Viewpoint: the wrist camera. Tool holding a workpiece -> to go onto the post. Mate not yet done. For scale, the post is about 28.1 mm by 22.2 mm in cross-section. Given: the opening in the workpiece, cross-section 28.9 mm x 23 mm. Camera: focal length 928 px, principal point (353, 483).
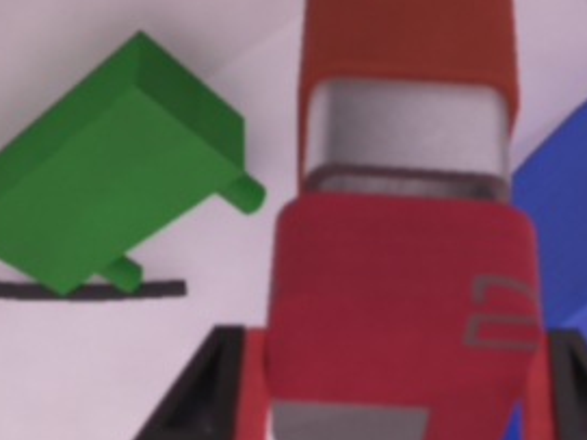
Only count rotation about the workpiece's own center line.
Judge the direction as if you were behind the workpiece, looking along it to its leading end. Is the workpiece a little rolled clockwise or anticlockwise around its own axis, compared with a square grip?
clockwise
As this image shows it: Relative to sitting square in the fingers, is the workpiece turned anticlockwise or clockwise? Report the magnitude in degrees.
clockwise, 5°
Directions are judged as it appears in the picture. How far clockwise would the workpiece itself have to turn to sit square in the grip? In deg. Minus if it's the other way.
-5
